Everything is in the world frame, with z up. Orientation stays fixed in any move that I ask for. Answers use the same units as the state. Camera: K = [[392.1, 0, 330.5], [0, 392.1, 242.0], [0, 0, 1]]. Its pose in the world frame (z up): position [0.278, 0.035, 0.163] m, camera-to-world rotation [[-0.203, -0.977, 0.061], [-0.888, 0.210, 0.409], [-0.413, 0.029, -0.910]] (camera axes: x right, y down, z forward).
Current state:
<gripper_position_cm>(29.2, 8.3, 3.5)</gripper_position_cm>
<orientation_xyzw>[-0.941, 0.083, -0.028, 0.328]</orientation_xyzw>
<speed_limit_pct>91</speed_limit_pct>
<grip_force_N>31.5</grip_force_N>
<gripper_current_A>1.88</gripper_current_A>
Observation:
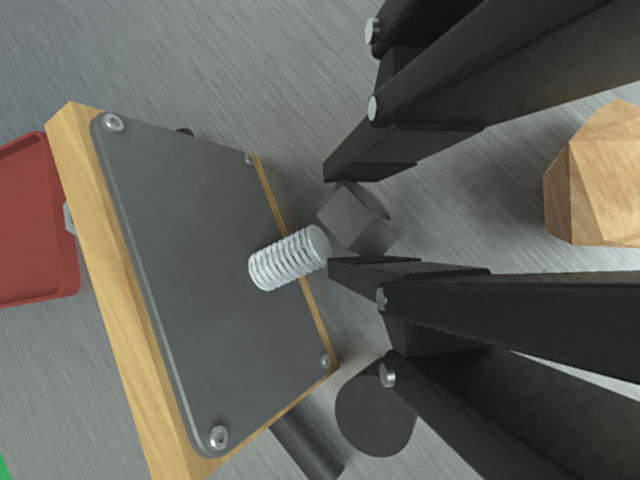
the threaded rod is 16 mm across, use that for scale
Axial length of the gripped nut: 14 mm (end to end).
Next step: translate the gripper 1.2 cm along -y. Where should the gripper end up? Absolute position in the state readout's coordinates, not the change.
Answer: (29.2, 7.1, 3.5)
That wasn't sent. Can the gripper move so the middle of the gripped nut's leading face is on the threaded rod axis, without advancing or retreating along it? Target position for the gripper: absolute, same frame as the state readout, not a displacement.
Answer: (29.2, 8.3, 3.6)
